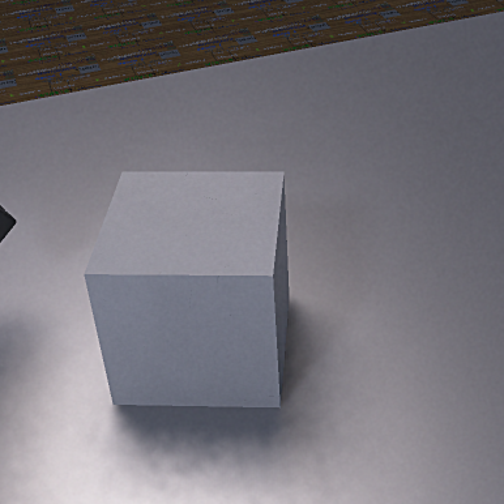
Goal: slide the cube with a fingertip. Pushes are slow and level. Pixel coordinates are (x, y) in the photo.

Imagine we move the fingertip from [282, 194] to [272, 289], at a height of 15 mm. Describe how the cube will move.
It slides, and turns clockwise by about 35° (seen from above).
